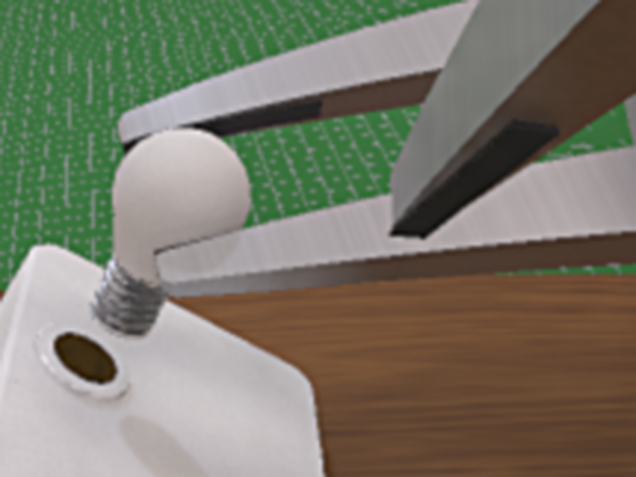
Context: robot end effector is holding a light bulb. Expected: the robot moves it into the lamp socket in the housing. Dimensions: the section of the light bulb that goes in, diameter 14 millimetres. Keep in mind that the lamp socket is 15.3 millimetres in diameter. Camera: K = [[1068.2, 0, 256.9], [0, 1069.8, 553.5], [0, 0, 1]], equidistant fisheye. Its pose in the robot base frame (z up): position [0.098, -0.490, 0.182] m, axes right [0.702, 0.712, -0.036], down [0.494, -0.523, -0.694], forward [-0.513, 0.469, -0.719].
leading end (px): (118, 319)
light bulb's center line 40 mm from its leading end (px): (204, 151)
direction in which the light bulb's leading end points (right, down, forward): [-0.45, 0.66, 0.60]
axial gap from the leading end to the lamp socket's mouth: 12.8 mm
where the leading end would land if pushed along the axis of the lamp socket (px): (88, 364)
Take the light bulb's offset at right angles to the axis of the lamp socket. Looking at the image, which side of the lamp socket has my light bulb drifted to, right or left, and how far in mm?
Right, 1.3 mm
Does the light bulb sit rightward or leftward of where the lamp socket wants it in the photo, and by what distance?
Rightward, 1.3 mm
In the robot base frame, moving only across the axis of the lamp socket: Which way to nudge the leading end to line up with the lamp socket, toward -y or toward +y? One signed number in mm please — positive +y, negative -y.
0.5
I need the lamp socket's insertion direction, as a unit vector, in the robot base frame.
[-0.39, -0.43, -0.81]
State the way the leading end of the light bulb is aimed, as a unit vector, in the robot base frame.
[-0.30, -0.39, -0.87]
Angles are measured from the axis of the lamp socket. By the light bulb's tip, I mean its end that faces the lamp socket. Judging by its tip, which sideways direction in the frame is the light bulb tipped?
Right
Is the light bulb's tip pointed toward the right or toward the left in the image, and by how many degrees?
Toward the right, 7.2°
